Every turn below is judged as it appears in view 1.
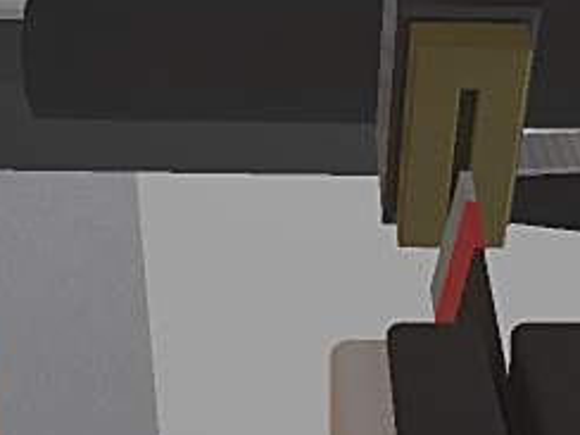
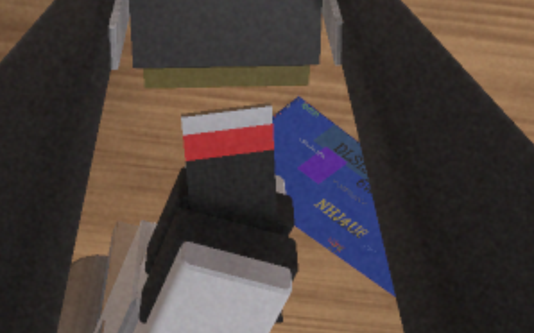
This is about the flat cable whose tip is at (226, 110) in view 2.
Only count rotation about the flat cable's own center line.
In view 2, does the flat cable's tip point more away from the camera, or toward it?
toward
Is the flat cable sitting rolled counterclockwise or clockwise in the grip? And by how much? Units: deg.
7° clockwise
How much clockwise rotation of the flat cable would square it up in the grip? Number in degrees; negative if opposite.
-7
